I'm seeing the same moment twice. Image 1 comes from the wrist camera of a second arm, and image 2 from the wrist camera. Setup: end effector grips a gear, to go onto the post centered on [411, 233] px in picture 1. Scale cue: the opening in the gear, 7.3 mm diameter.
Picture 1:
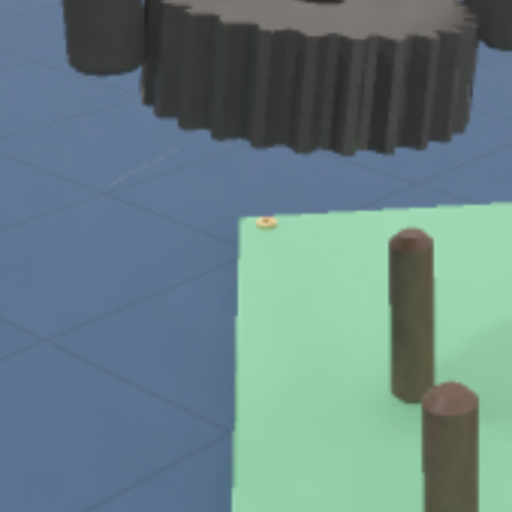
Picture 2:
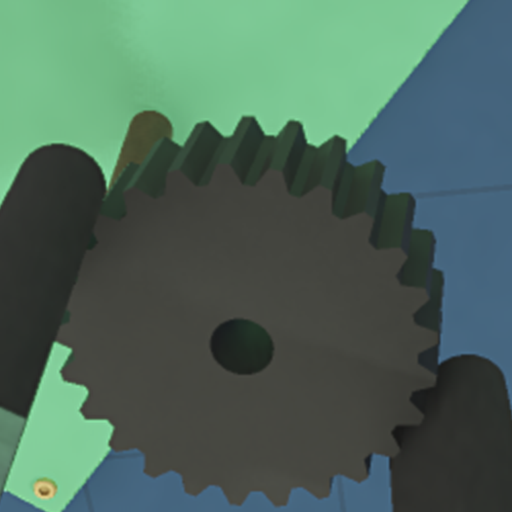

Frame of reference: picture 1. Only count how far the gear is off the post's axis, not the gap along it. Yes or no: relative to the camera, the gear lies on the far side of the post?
No

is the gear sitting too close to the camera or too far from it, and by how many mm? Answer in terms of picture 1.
too close to the camera, 14.7 mm

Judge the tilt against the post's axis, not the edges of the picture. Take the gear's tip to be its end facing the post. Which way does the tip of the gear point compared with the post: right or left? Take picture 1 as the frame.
Left

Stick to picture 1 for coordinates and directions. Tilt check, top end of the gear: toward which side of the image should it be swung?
Left

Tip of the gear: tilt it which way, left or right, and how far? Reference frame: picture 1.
7° to the right

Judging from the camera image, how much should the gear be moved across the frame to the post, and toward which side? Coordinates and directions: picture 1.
14.2 mm toward the right

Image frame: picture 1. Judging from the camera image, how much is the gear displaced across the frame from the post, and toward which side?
14.2 mm toward the left

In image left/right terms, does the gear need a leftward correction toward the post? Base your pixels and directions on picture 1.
No

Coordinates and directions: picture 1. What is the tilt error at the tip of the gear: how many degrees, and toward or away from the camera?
3° toward the camera

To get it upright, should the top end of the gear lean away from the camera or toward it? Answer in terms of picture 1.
toward
